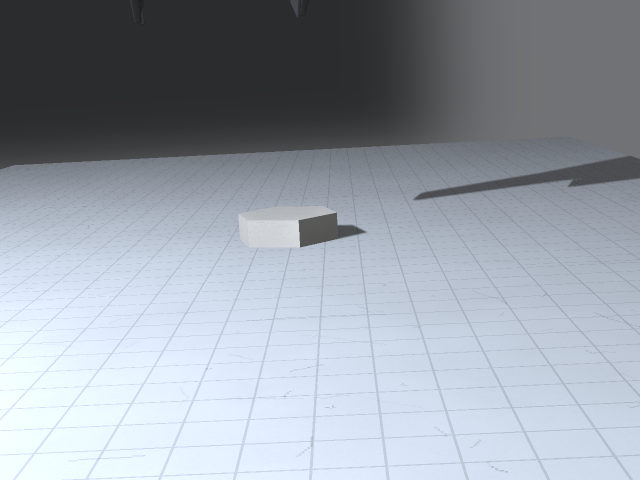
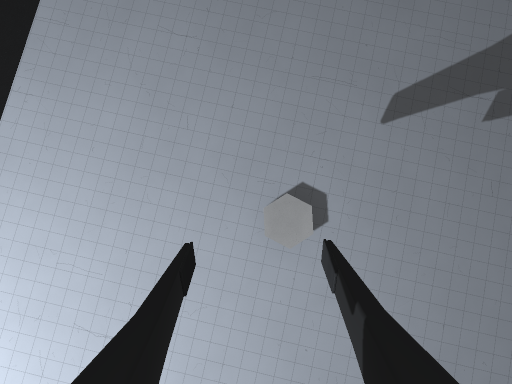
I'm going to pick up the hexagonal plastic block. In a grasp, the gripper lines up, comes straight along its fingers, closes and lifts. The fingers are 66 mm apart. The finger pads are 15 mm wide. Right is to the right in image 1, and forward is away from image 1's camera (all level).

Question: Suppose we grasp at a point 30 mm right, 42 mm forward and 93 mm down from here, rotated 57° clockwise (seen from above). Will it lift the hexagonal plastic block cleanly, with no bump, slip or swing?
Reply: No.
